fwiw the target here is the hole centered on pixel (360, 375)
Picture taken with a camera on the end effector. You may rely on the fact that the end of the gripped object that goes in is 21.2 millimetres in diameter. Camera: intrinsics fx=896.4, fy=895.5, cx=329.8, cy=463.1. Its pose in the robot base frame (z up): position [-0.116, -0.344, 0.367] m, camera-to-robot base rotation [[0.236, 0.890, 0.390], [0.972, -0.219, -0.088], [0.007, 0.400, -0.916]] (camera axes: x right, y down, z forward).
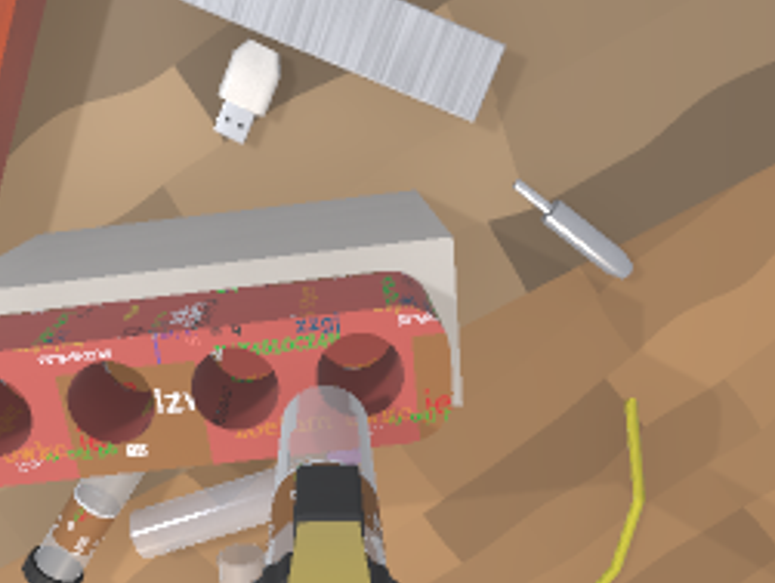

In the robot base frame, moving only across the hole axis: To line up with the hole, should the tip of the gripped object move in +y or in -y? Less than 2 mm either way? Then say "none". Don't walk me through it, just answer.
+y
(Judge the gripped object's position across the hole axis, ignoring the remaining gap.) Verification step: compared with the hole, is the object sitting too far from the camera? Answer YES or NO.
YES
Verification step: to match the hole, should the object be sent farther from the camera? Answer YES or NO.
NO
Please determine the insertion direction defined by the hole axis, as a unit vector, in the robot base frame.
[0.00, 0.00, -1.00]
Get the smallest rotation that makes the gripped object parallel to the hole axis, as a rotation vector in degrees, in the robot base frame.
[0, 0, 0]
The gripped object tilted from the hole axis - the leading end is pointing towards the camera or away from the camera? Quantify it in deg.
0°
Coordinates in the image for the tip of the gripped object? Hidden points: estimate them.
(324, 424)
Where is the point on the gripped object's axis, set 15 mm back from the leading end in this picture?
(325, 448)
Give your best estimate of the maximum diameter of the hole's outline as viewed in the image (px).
88
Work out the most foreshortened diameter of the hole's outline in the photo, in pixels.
84
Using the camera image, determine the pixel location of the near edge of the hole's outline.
(358, 332)
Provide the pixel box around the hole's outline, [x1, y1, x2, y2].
[316, 332, 404, 417]
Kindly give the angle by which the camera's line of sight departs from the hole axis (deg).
18
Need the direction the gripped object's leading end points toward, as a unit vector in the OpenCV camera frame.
[-0.01, -0.40, 0.92]
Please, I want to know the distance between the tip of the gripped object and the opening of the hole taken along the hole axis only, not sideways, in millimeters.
7.5
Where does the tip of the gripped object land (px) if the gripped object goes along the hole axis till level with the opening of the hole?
(324, 414)
